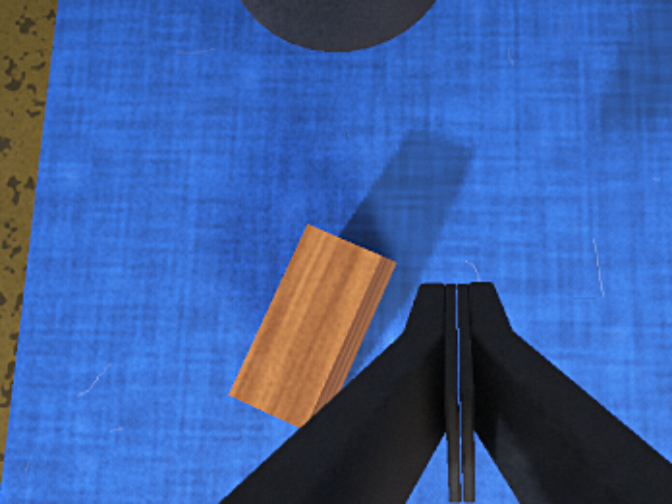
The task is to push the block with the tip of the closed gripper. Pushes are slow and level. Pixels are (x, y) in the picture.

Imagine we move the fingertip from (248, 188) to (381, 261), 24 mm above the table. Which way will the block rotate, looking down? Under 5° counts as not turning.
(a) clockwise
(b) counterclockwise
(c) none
a
